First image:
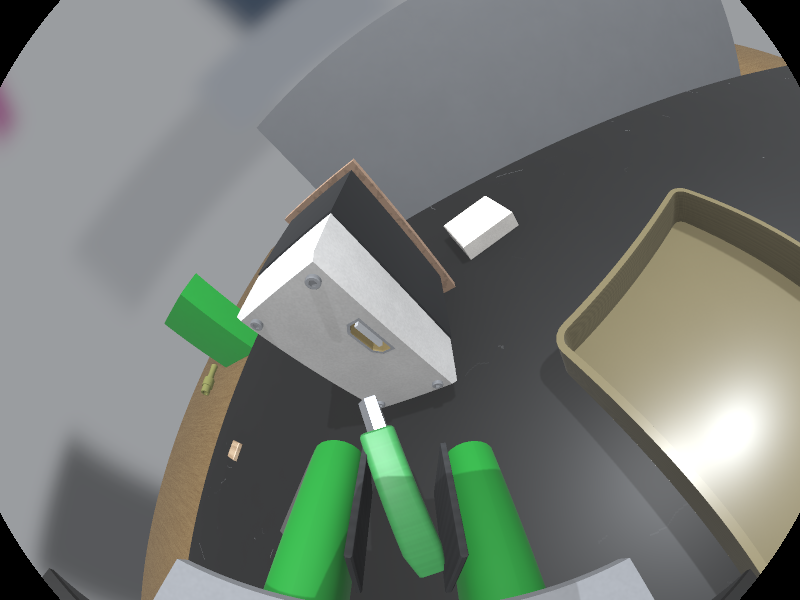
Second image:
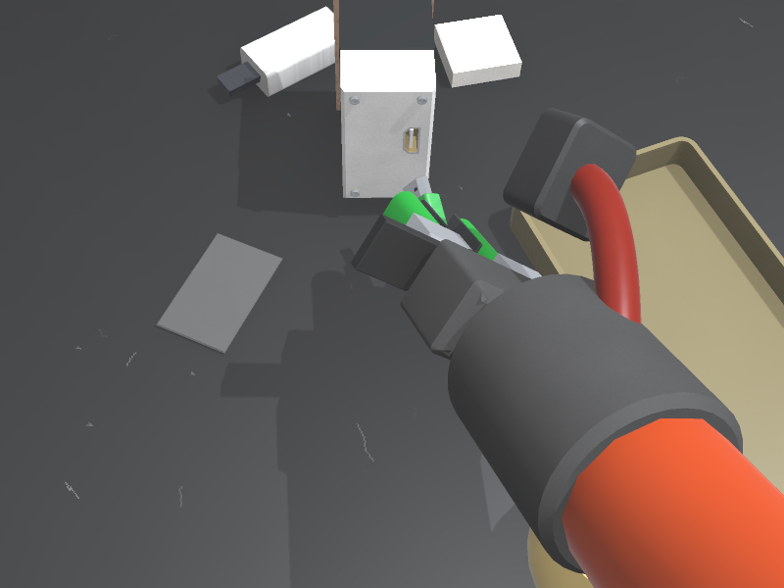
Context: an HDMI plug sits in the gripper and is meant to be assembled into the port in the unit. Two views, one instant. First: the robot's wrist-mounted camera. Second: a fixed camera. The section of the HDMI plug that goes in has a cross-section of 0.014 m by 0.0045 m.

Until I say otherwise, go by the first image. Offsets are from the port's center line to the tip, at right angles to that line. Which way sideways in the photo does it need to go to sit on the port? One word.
left
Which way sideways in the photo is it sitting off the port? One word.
right
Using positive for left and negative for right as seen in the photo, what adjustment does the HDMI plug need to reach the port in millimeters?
+1.7 mm
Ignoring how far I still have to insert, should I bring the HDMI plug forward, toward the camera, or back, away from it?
I should bring it forward.
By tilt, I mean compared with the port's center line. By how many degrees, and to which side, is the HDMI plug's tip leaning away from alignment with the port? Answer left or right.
20 degrees, left
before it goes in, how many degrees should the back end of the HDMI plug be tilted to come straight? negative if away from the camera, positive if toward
+3°
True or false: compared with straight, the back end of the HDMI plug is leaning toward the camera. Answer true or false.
false
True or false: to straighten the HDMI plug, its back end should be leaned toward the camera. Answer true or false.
true
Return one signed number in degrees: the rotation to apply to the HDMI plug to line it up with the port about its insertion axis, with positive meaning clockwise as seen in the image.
-30
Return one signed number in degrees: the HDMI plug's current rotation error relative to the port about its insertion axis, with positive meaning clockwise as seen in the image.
30
